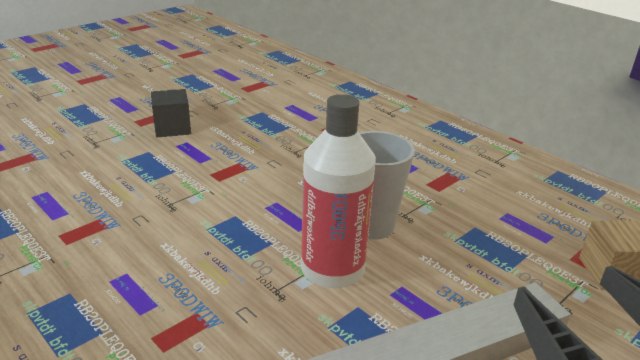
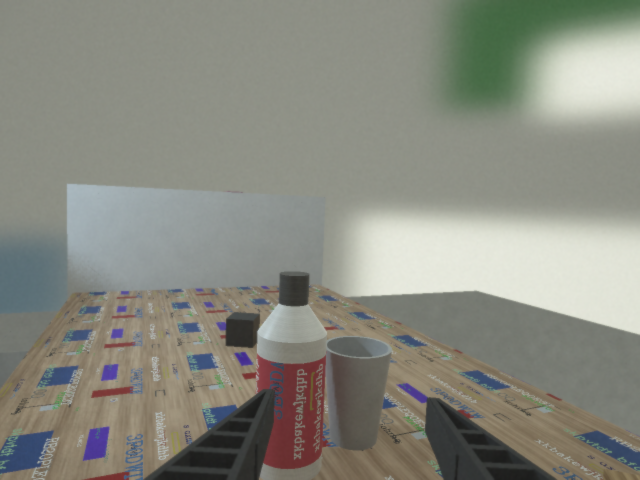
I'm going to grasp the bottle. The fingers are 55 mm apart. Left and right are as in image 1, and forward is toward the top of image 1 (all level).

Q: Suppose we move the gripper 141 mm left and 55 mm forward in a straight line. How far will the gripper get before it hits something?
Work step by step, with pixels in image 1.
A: Path of the gripper's tip: (563, 285) to (314, 220)
Height above the table: 174 mm to 174 mm
Nothing is in the way.
Answer: All the way
